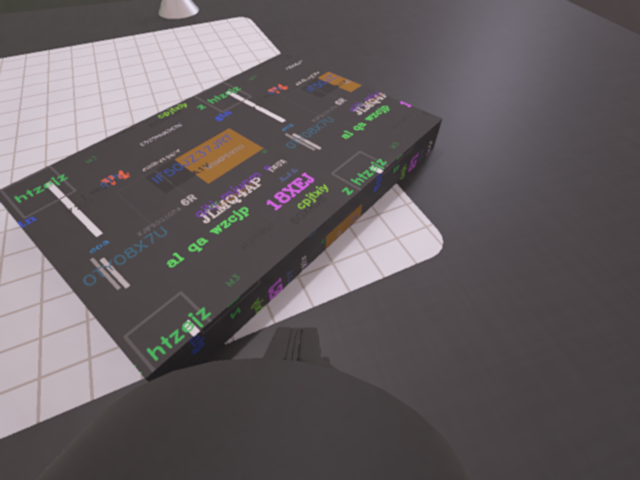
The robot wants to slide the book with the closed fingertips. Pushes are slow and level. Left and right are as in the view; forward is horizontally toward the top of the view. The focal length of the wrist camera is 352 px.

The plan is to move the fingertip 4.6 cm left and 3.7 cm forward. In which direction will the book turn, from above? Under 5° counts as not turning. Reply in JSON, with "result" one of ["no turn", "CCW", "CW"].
{"result": "CW"}

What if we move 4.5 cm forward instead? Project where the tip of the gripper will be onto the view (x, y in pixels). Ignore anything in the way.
(300, 254)

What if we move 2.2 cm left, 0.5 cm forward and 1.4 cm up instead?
(238, 318)

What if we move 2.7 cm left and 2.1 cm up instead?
(217, 322)

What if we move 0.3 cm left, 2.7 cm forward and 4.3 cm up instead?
(284, 222)
